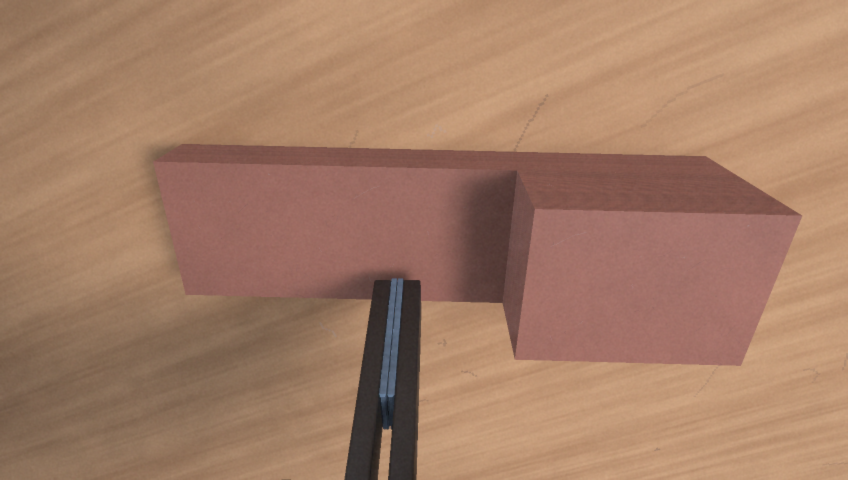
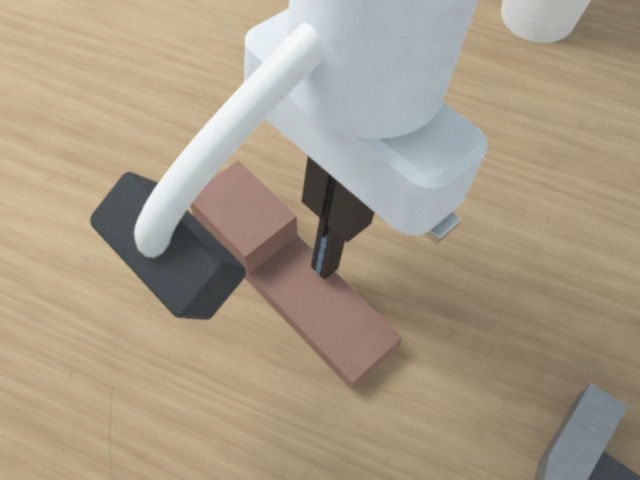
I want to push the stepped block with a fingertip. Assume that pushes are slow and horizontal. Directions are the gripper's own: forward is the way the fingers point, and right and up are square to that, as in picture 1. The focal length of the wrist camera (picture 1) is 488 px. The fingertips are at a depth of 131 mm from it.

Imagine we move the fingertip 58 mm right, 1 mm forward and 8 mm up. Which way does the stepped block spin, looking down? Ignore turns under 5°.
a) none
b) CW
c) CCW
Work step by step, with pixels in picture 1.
The push goes from (398, 294) to (622, 267).
In picture 1, it goes mostly right.
The center of mass is at (502, 240). Projected to the push's height, it's at (504, 248).
The push's line passes below the center of mass.
Pushing right, below the center of mass, turns it counterclockwise.
Answer: c
